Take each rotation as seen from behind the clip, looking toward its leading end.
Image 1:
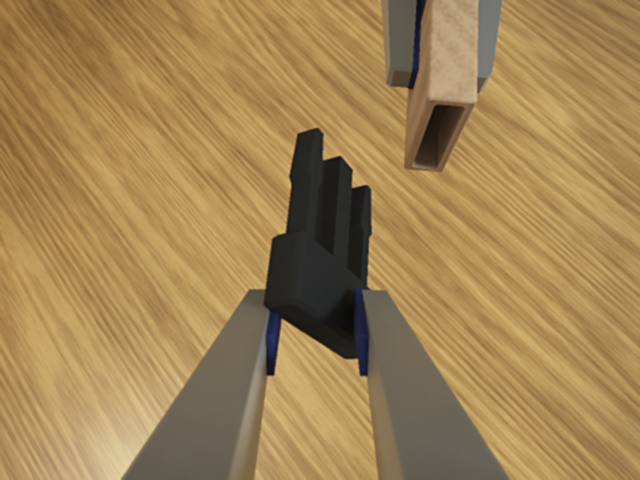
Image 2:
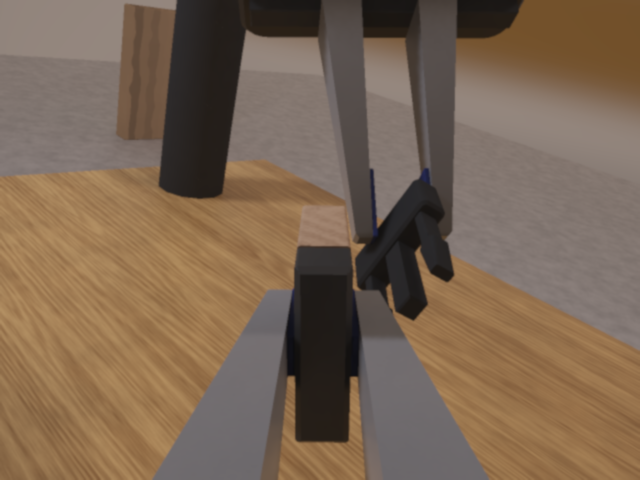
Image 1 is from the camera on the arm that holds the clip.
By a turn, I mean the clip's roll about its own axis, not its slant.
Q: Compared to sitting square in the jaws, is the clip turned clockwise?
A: No
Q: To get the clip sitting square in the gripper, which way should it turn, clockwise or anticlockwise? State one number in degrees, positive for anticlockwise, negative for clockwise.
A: -30
